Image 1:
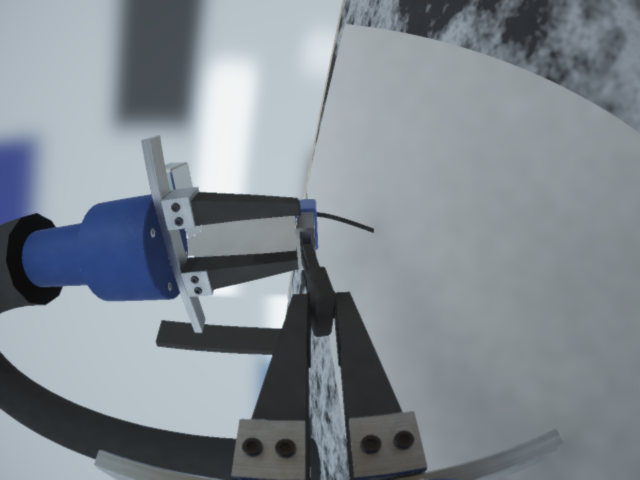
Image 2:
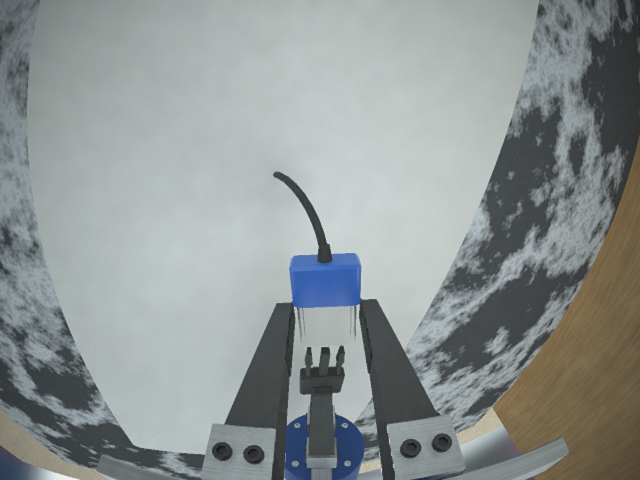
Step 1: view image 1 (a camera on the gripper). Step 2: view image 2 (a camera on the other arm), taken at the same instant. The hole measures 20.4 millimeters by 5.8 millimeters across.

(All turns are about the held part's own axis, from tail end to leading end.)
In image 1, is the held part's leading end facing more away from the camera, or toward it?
away

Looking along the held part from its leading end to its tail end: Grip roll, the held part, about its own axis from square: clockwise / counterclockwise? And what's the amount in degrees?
counterclockwise, 6°

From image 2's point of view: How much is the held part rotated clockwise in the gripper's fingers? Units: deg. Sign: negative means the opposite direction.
-6
